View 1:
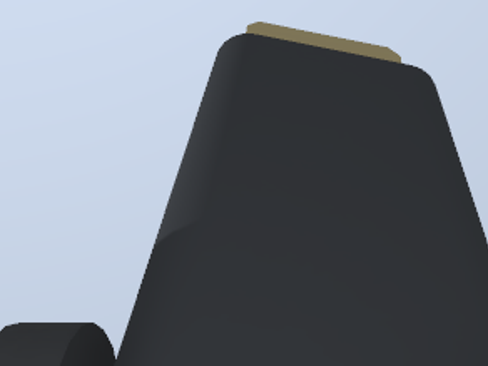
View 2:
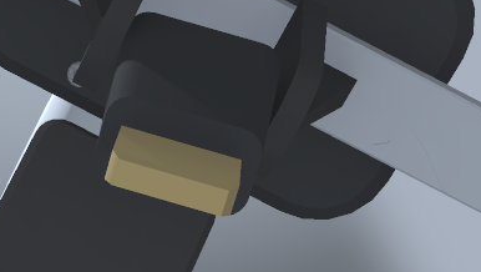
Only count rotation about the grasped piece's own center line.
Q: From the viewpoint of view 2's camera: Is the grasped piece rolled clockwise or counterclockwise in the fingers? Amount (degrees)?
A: 12° counterclockwise
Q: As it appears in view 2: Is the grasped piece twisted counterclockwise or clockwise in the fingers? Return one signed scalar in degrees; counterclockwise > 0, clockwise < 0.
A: +12
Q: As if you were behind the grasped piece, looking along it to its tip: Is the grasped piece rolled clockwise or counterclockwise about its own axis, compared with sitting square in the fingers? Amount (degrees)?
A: 12° clockwise
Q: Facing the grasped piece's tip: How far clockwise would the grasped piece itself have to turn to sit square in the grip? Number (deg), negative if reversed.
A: +12
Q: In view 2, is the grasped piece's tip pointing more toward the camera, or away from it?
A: toward
